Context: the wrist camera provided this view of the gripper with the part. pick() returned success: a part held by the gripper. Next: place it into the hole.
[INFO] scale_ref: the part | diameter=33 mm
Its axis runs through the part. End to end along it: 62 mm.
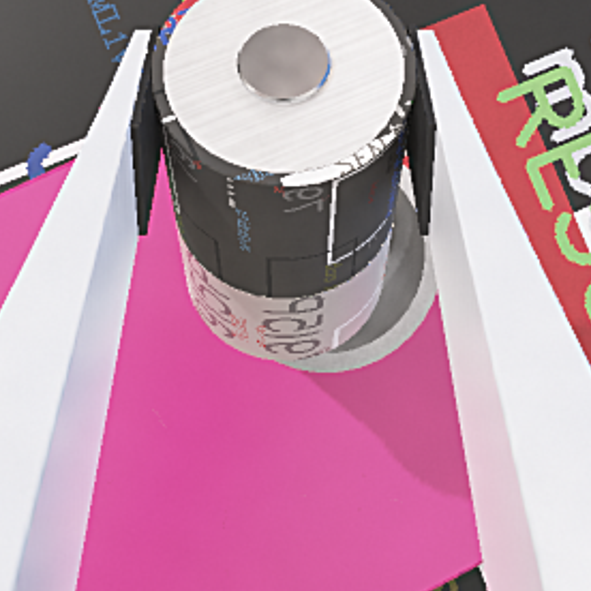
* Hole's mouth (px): [326, 252]
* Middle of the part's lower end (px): [285, 265]
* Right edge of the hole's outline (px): [424, 251]
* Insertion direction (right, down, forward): [-0.08, 0.11, 0.99]
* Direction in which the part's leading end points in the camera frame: [0.00, 0.54, 0.84]
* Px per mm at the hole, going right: 5.5
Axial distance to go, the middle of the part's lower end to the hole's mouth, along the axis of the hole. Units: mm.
Hard to tell when looking along the axis: probably 9 to 31 mm. A look from the side would help.
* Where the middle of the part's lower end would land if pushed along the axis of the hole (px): [278, 262]
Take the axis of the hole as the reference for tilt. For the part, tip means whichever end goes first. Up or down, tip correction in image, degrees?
Up 26°
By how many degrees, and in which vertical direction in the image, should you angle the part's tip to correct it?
26° up
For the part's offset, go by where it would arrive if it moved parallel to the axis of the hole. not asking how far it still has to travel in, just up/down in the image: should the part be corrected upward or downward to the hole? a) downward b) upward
b
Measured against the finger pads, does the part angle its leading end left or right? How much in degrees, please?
0°
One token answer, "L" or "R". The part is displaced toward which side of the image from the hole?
L
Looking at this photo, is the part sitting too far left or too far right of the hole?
It's sitting too far left.
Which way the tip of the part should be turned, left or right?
It should be turned to the left.
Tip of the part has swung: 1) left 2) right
2
